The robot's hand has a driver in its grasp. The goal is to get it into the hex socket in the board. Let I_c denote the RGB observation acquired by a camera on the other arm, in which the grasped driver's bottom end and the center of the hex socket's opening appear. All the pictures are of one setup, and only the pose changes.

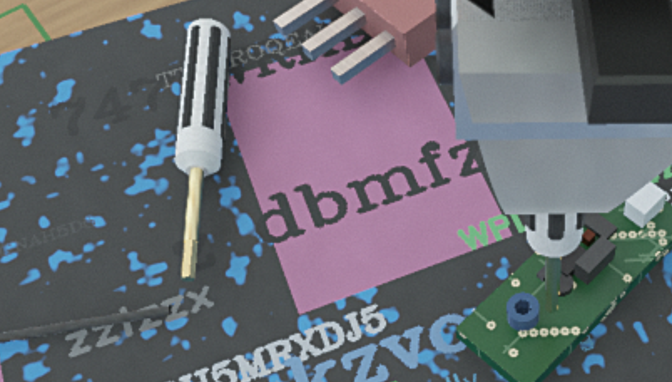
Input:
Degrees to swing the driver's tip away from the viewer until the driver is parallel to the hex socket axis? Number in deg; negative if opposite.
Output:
-2
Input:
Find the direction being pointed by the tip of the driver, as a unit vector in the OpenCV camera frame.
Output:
[-0.02, 0.44, 0.90]

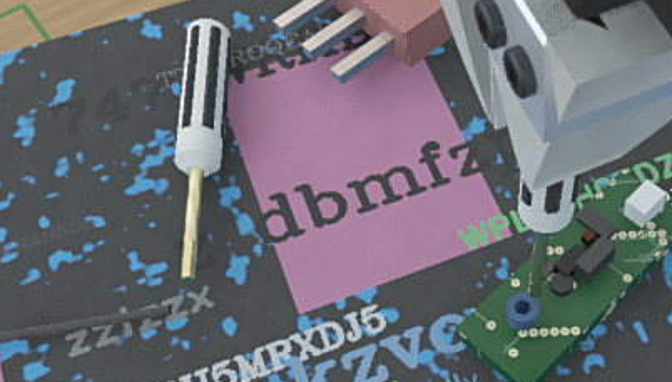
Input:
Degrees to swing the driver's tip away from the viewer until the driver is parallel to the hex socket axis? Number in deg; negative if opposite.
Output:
1
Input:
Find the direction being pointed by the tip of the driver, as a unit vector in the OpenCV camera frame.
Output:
[-0.08, 0.48, 0.87]

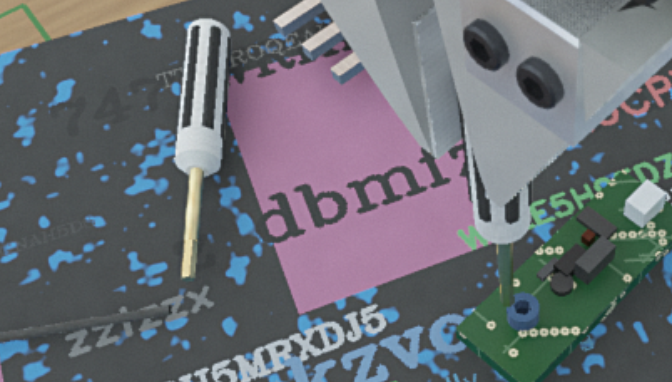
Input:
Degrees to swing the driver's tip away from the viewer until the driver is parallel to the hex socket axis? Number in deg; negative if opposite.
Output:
0
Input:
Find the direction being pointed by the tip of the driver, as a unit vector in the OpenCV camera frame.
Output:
[-0.02, 0.47, 0.88]

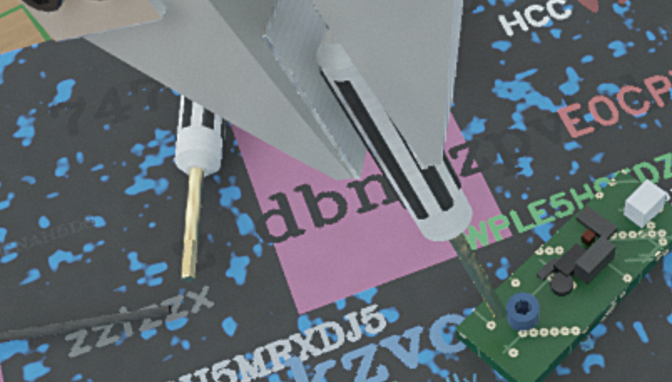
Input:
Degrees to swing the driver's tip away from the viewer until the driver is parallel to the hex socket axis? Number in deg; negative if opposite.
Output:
9
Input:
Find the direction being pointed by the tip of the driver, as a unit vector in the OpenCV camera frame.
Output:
[0.27, 0.57, 0.78]

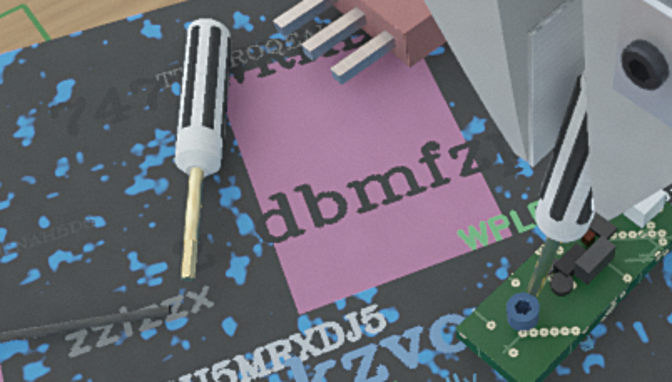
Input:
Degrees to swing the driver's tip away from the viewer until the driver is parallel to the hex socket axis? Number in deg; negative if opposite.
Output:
-3
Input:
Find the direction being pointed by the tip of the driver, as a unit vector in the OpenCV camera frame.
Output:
[-0.19, 0.42, 0.89]

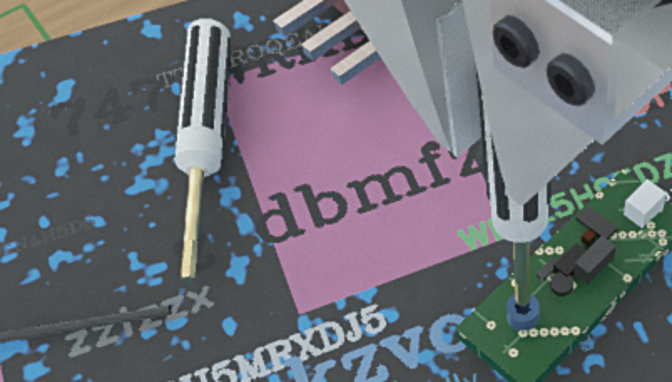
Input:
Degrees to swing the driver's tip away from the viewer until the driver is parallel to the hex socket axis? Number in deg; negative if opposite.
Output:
0
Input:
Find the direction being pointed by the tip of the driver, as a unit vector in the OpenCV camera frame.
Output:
[-0.02, 0.47, 0.88]
